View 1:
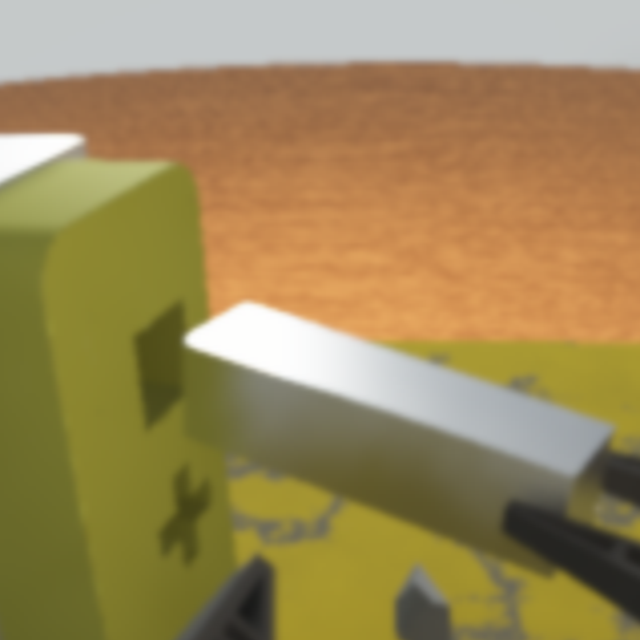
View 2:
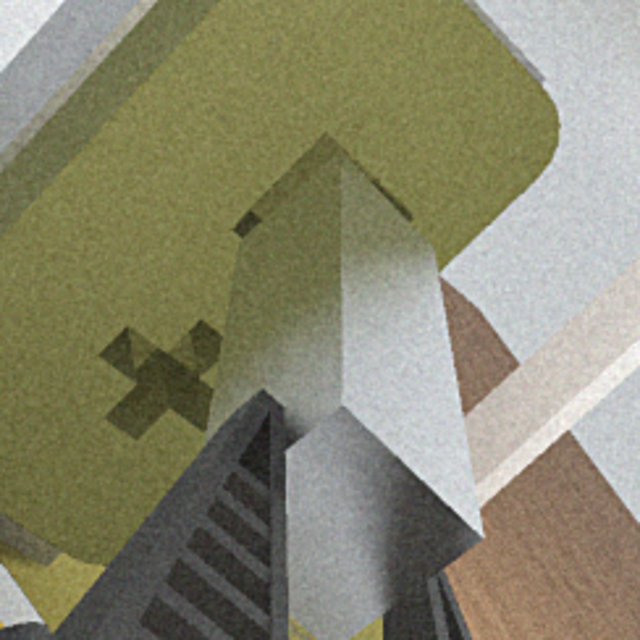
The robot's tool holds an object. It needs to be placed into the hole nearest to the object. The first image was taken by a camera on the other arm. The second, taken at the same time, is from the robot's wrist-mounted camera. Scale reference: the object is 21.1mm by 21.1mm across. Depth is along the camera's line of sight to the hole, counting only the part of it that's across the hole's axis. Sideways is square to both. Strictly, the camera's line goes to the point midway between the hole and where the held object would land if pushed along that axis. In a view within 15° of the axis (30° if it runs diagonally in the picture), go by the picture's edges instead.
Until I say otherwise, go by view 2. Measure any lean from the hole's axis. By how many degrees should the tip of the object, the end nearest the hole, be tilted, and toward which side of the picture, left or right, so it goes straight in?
9° to the left
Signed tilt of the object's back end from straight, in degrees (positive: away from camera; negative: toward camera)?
-7°
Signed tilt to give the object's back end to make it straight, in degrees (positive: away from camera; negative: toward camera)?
+7°
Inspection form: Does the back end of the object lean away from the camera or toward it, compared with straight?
The back end leans 7° toward the camera.
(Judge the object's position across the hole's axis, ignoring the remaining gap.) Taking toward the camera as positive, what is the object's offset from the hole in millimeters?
2.1 mm
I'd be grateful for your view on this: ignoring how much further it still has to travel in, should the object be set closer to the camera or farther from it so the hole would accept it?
farther
